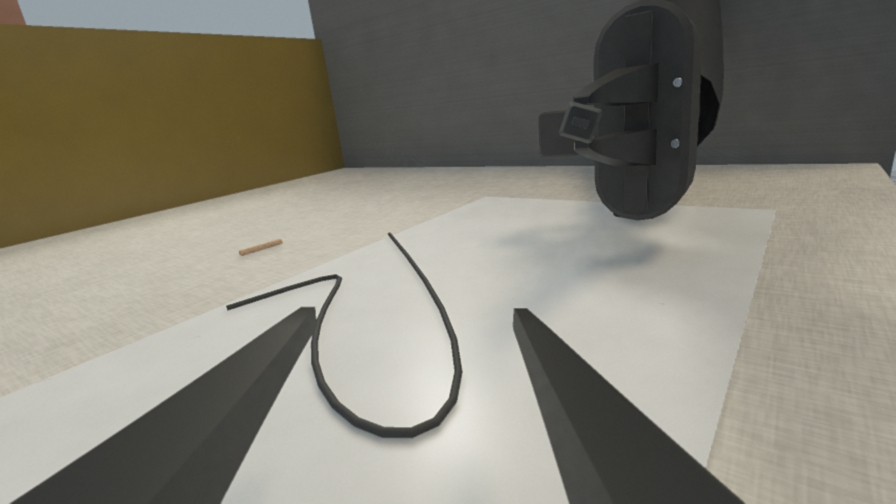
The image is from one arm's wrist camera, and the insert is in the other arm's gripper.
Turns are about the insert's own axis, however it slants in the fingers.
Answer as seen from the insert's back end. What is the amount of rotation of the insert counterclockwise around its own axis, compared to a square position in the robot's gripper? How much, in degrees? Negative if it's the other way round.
21

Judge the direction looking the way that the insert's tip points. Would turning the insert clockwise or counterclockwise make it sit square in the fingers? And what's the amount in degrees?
Clockwise, 21°

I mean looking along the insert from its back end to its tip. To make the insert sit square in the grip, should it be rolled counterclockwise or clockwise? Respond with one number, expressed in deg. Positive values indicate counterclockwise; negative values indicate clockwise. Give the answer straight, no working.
-21
